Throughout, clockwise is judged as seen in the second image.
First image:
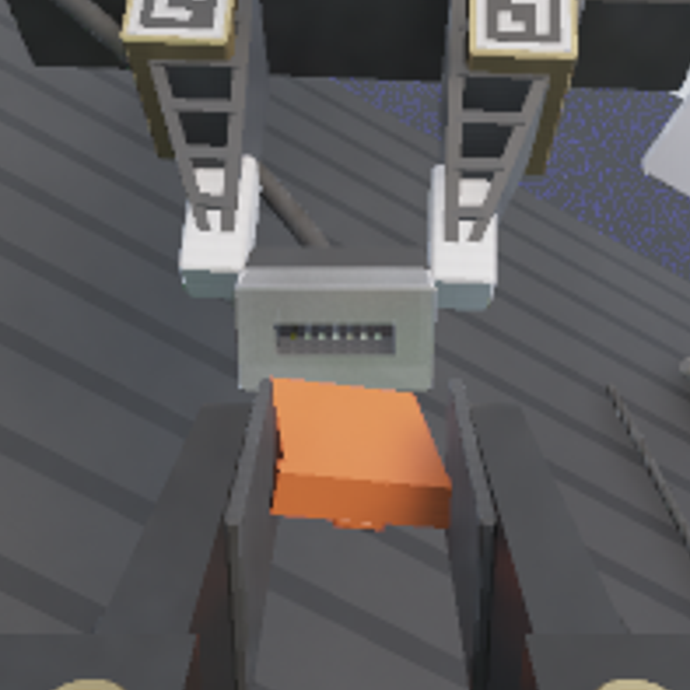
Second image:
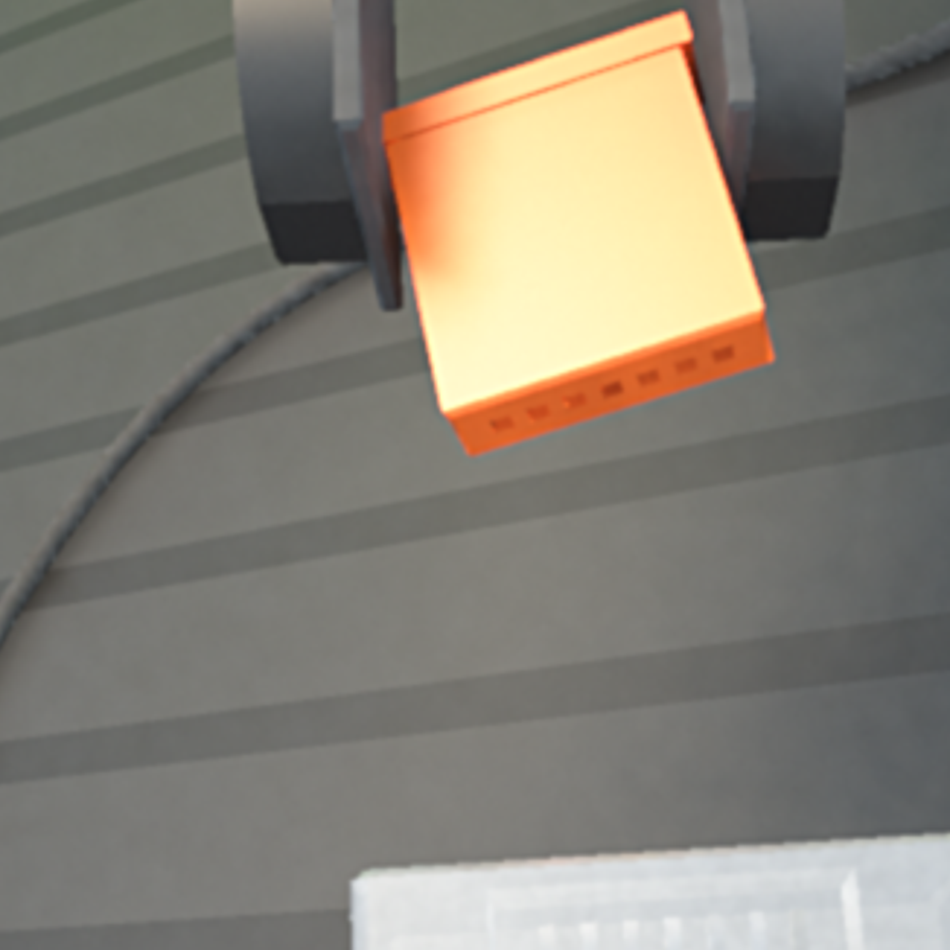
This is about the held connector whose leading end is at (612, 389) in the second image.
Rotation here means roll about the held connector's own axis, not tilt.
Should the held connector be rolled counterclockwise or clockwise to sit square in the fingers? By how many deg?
12.2° clockwise
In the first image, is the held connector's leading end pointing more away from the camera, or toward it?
Away
